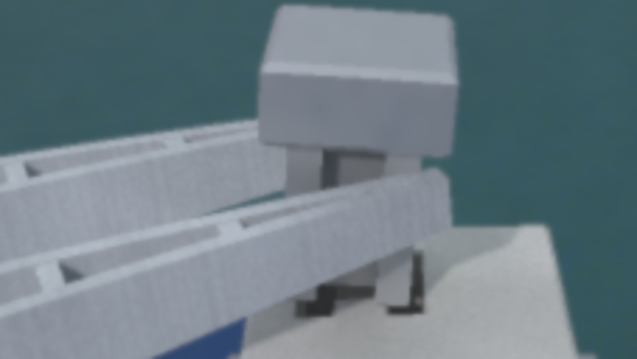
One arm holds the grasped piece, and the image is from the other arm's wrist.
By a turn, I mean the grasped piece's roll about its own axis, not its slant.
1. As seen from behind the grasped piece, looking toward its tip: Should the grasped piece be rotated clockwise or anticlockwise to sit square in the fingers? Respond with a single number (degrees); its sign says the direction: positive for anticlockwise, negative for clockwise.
21.9
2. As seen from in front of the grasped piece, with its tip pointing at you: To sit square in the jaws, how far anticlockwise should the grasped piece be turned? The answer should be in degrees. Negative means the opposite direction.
-21.9
